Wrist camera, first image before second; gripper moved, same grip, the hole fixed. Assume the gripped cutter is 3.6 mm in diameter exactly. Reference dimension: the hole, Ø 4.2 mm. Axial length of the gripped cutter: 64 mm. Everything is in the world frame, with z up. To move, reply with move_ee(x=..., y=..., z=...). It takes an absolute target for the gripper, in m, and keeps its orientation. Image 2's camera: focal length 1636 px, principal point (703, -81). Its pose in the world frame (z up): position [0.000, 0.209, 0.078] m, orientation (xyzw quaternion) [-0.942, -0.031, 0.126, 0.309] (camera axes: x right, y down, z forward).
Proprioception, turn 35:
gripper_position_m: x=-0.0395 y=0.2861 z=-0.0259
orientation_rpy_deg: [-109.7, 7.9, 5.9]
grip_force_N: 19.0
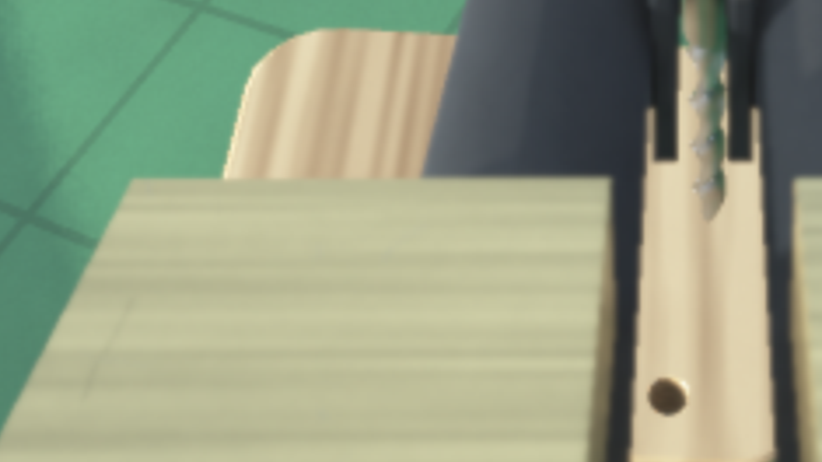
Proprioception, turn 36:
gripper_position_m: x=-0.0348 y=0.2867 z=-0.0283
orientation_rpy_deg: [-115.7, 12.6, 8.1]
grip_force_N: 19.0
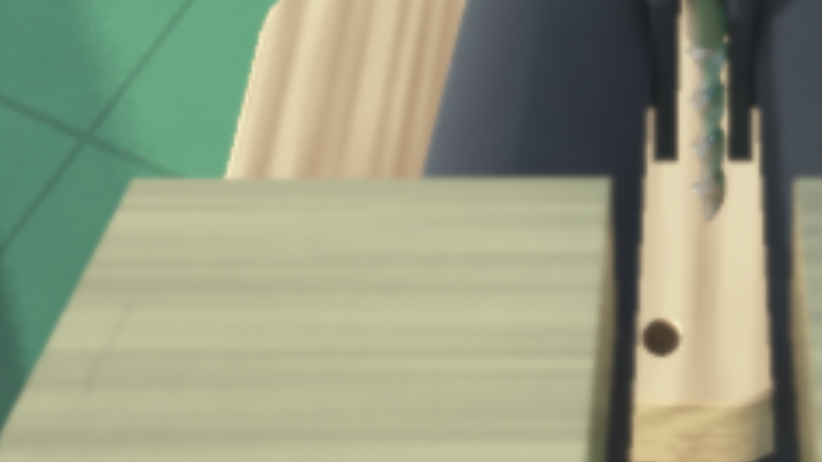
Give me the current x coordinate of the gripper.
-0.0348 m
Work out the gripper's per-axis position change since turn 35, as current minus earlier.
x=0.0047 y=0.0006 z=-0.0024
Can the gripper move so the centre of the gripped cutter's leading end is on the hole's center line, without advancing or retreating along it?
move_ee(x=-0.0383, y=0.2759, z=-0.0273)
